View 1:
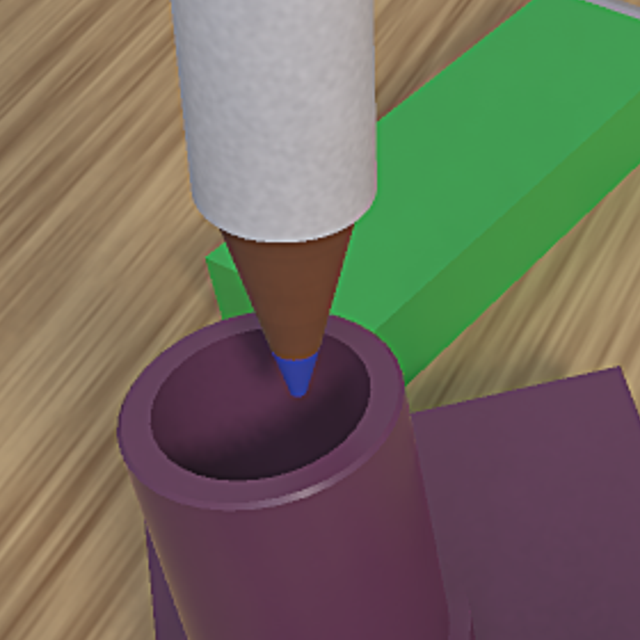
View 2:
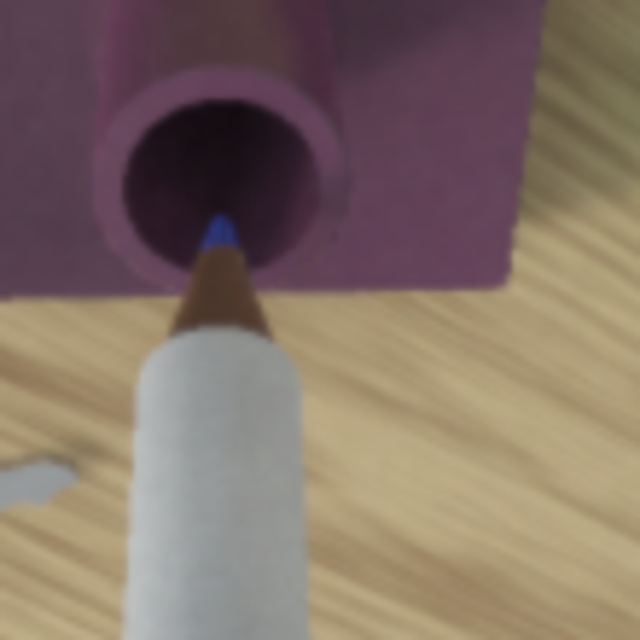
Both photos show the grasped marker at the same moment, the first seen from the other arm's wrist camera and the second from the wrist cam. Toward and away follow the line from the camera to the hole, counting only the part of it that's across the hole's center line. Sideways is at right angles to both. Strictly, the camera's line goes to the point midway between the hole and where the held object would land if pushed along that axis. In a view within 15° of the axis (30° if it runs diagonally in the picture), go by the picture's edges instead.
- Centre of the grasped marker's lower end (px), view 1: (298, 391)
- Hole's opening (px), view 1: (261, 400)
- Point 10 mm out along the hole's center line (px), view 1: (237, 310)
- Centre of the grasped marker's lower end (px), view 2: (221, 222)
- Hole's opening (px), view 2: (221, 190)
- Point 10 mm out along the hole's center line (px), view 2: (223, 251)
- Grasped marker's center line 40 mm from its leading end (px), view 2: (217, 564)
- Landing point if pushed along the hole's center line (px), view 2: (221, 220)
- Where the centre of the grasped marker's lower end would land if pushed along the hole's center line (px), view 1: (298, 393)
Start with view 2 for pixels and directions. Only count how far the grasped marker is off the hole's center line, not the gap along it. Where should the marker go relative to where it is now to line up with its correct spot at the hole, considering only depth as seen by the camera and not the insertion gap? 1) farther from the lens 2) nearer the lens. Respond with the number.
2
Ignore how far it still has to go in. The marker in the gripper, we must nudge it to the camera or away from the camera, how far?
To the camera, 3.0 mm.
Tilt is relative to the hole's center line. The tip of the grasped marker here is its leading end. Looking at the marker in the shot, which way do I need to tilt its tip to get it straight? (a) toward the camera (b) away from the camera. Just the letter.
b
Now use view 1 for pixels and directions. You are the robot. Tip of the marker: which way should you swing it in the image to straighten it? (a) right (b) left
a
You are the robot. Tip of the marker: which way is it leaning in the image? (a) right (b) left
b
